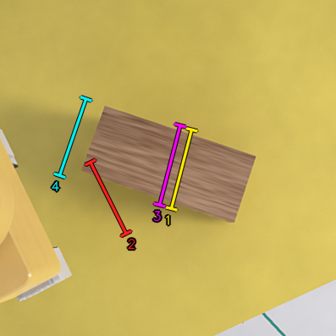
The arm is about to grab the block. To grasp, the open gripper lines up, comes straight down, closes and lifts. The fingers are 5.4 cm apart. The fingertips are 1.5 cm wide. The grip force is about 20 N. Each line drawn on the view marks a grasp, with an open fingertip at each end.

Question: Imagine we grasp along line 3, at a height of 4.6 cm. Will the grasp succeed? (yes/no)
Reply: yes
